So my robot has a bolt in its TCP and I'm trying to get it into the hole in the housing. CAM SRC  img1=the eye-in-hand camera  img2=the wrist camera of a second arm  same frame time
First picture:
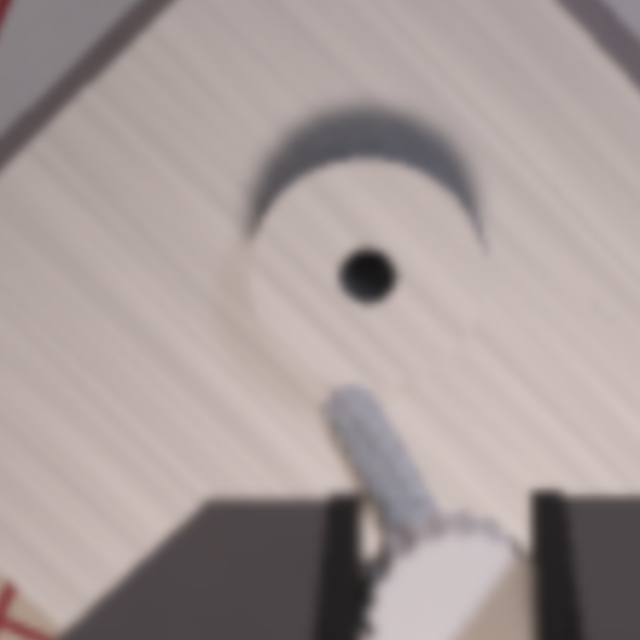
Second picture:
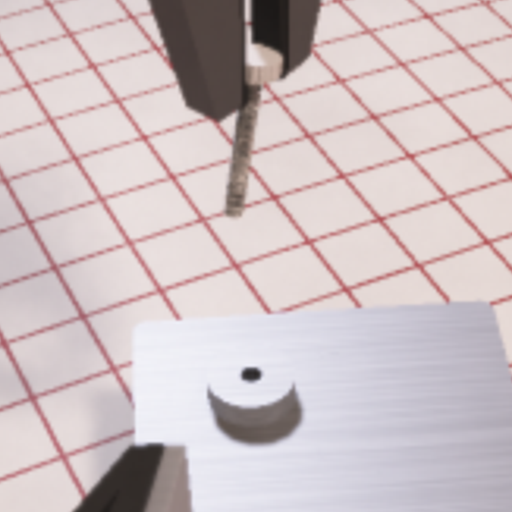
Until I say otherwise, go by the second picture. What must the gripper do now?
Swing the bolt's tail end 9 deg left and 8 deg towards the camera, pivoting on its tip. Move the bolt 2.2 mm right and 1.7 mm towards the camera. Then guide it straight in.

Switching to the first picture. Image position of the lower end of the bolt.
[349, 412]

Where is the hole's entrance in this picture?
[367, 276]

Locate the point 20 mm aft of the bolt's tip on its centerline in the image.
[411, 528]

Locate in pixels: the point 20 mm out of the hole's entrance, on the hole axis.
[361, 355]

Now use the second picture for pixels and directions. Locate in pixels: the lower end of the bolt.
[233, 213]

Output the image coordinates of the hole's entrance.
[251, 374]

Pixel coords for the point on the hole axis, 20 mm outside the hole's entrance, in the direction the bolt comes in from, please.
[248, 301]

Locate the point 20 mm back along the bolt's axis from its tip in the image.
[246, 118]

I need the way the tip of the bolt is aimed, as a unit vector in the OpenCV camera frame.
[-0.17, 0.76, 0.63]

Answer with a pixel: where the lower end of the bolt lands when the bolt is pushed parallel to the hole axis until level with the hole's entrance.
[240, 369]

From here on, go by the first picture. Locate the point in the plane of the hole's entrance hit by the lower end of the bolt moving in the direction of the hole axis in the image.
[365, 241]

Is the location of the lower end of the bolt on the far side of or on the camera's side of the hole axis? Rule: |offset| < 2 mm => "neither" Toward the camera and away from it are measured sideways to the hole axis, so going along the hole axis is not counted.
camera's side

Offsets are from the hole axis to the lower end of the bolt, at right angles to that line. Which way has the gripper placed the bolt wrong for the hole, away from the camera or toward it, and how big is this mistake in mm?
Toward the camera, 2.7 mm.
